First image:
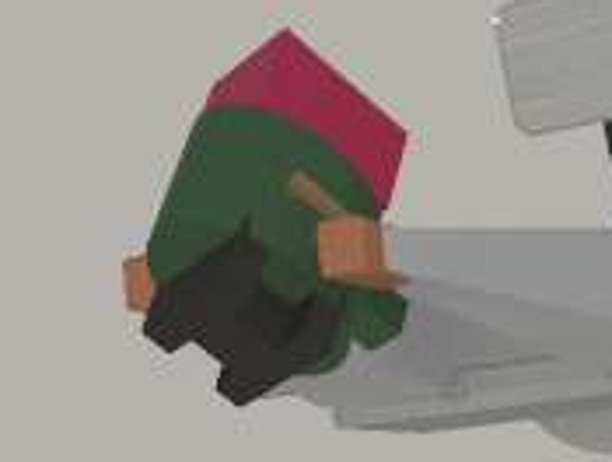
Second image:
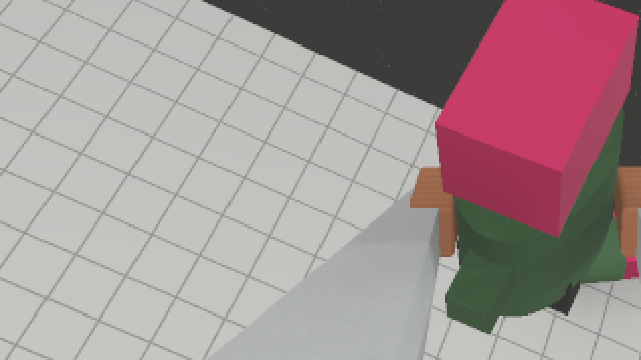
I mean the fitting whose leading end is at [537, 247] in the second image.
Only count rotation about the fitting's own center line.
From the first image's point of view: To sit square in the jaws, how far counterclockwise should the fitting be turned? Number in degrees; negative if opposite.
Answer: -24
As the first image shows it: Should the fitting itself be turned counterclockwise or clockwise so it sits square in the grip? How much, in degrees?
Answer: clockwise, 24 degrees
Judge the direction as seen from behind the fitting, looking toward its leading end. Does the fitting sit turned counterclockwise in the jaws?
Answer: no
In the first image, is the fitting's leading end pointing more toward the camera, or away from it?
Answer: toward
